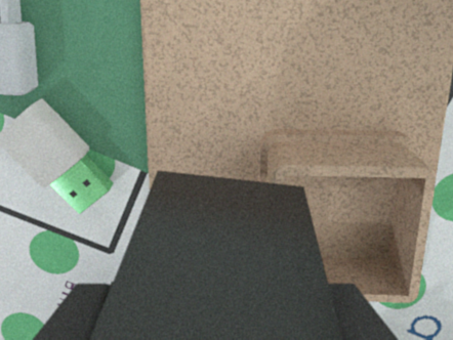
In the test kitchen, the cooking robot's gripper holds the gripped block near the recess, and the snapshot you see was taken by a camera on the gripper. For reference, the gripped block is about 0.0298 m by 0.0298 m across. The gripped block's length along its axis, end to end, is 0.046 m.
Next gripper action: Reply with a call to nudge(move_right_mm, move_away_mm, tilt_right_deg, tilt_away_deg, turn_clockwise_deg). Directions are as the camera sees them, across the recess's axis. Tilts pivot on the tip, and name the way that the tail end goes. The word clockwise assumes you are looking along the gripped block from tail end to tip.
nudge(27.3, 11.4, 3, -4, -5)
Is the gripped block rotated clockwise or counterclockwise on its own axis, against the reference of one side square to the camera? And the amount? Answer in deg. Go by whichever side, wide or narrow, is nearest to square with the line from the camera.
clockwise, 1.7 degrees
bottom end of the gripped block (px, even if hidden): (223, 234)
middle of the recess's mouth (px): (348, 237)
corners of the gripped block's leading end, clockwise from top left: (162, 172), (298, 187), (279, 291), (158, 277)
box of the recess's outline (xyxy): [278, 175, 426, 295]
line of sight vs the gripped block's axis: 40.0 degrees
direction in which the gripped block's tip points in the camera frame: [0.07, -0.33, 0.94]
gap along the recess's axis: 6.8 mm
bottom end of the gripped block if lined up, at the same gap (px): (357, 257)
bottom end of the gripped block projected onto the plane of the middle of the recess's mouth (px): (224, 217)
